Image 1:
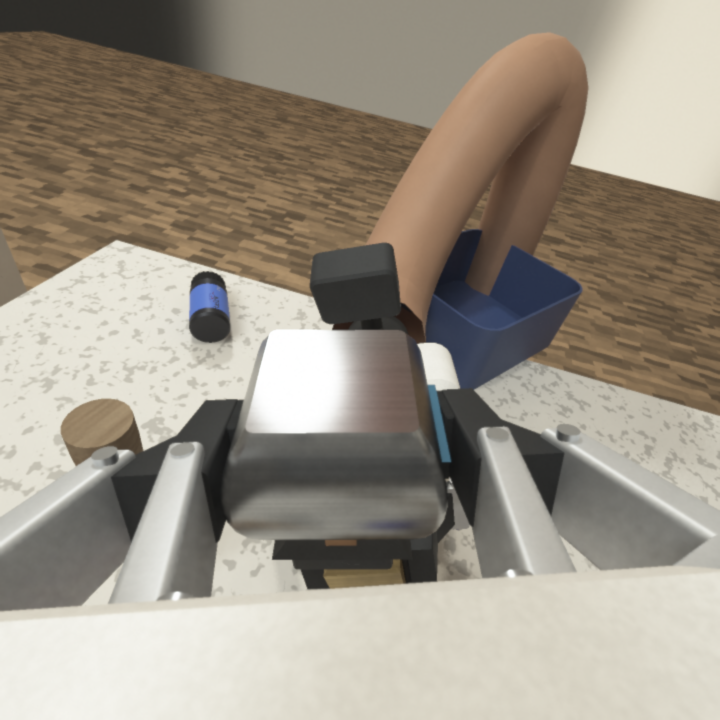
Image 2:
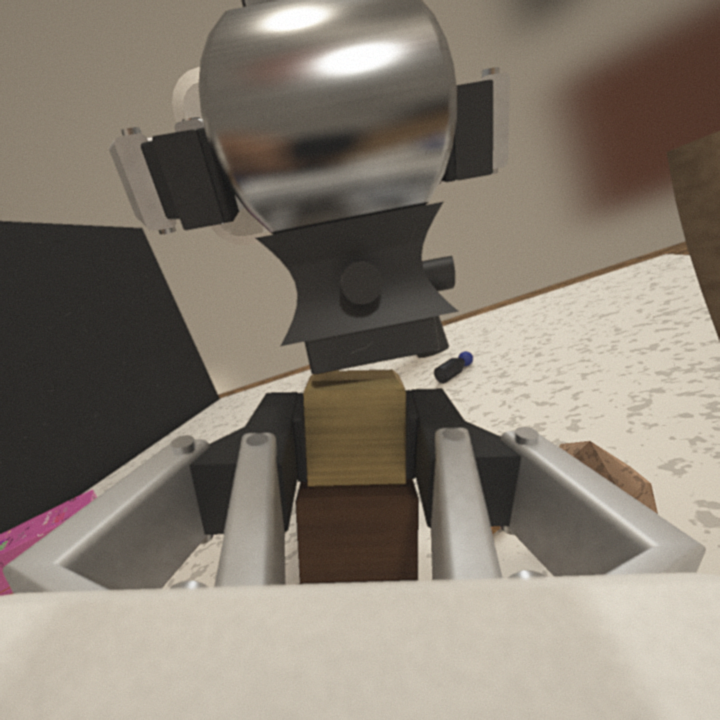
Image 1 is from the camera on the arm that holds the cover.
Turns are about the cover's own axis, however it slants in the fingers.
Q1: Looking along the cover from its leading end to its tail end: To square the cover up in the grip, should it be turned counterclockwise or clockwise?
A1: clockwise
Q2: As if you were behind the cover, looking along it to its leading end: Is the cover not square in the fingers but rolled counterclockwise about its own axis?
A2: no
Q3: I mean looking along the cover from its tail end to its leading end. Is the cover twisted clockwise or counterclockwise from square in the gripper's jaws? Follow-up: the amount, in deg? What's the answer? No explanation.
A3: 3 degrees clockwise
